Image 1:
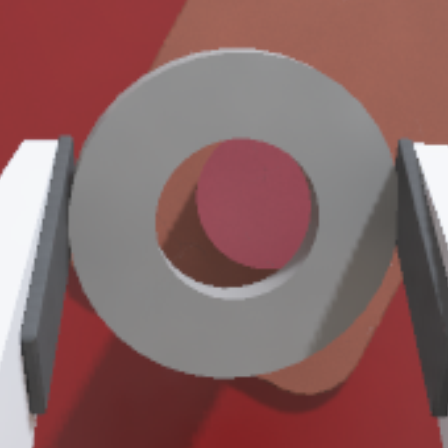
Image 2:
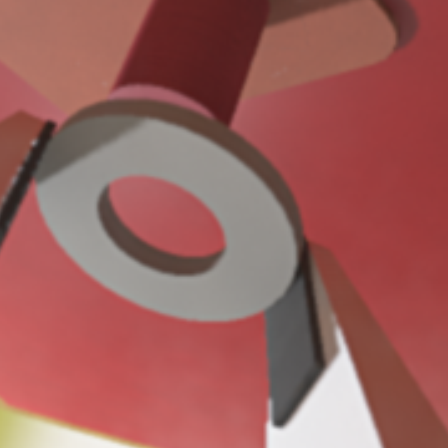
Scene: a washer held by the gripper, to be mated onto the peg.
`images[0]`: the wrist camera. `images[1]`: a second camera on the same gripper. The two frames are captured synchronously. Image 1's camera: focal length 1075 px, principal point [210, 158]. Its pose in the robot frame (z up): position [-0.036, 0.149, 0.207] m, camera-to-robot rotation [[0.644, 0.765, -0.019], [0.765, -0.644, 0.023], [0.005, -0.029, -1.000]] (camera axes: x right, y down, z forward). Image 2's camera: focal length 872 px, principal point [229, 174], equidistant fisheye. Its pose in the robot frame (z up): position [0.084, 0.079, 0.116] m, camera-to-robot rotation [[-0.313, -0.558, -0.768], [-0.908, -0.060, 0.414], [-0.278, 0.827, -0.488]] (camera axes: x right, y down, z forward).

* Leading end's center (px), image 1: [232, 211]
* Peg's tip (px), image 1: [268, 197]
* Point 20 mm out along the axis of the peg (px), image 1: [276, 198]
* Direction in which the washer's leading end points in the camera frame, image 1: [-0.15, -0.21, 0.97]
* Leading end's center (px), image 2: [171, 208]
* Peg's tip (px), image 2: [164, 125]
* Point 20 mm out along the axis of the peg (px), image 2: [127, 218]
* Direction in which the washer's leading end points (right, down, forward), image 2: [0.32, -0.64, 0.70]
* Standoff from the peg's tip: 16 mm
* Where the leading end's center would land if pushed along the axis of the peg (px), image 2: [198, 134]
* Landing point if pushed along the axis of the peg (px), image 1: [229, 209]
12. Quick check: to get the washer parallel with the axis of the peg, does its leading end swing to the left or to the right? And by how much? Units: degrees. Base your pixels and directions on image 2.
7° left
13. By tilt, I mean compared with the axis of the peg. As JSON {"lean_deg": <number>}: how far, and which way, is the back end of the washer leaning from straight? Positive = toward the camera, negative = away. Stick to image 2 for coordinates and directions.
{"lean_deg": 15}
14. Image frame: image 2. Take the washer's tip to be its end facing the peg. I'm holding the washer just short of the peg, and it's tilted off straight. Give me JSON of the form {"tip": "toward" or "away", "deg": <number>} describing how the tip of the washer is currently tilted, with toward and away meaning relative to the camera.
{"tip": "away", "deg": 15}
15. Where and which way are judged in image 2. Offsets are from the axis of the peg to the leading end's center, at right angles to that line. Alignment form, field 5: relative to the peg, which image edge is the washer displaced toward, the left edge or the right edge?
Right edge
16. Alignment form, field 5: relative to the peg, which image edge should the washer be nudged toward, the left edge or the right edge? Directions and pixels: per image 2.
Left edge
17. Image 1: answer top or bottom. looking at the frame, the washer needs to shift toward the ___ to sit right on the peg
top
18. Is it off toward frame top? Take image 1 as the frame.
No
